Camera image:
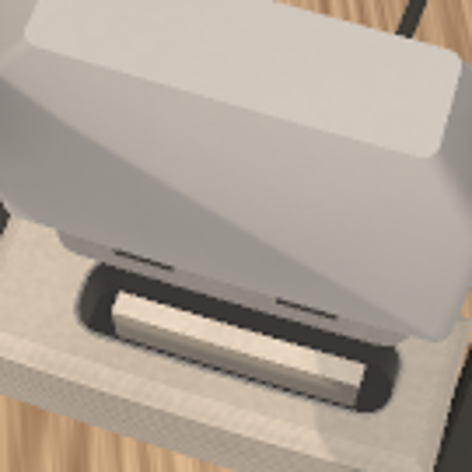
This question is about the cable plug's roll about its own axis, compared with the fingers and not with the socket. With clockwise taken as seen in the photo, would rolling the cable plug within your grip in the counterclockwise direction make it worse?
No
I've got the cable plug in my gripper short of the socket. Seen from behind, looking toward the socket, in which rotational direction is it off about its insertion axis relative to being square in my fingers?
Clockwise
